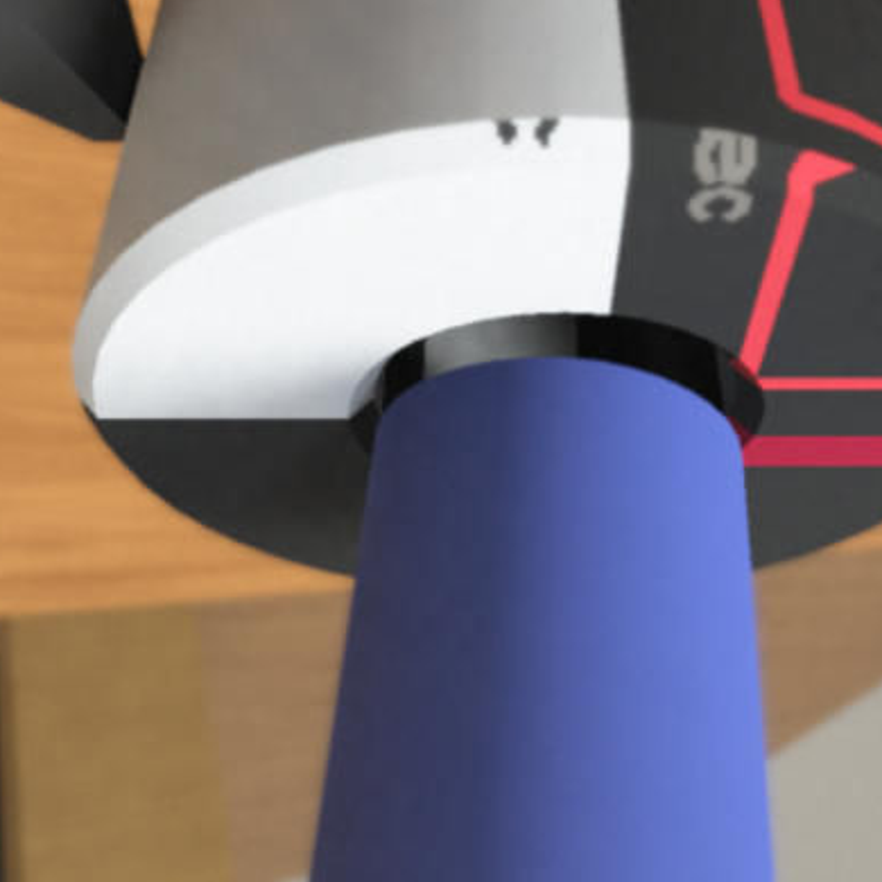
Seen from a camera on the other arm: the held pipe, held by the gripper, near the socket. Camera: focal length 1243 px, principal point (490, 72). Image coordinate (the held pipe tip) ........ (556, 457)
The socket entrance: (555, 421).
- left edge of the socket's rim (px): (374, 425)
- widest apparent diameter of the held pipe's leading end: 366 px
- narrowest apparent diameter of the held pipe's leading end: 180 px
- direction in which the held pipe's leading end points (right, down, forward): [0.07, -0.70, 0.71]
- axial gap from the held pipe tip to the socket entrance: 3 mm
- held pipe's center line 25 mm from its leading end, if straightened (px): (569, 806)
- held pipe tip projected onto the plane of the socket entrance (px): (555, 421)
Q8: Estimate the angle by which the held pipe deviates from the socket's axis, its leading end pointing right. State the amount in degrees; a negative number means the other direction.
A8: +4
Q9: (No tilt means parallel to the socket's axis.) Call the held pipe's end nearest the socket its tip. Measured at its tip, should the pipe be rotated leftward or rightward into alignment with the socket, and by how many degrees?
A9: Leftward, 4°
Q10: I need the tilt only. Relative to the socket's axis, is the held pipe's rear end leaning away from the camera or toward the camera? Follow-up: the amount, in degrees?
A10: toward, 3 degrees
